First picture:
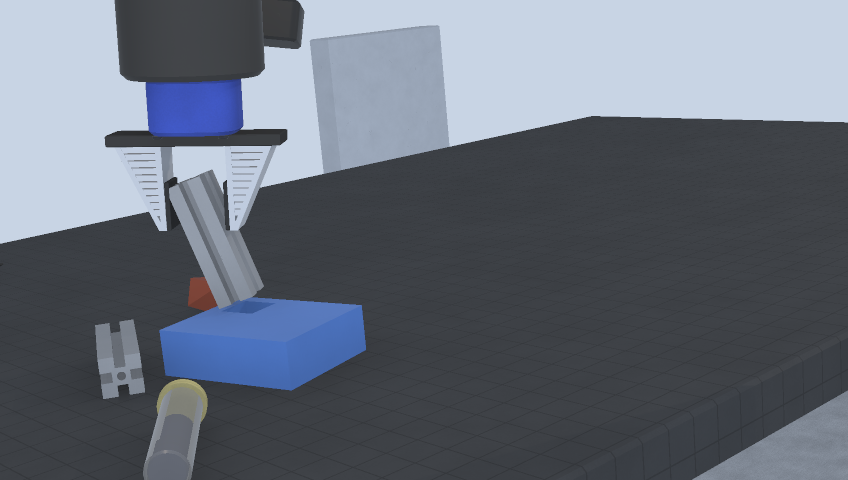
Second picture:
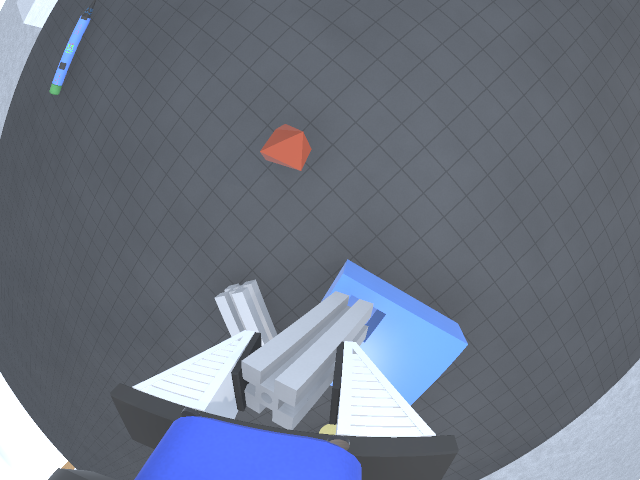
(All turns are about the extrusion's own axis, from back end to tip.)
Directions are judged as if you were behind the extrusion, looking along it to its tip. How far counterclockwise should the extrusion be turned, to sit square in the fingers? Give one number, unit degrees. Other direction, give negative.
+6
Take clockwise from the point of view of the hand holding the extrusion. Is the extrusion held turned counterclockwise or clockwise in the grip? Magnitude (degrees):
6° clockwise
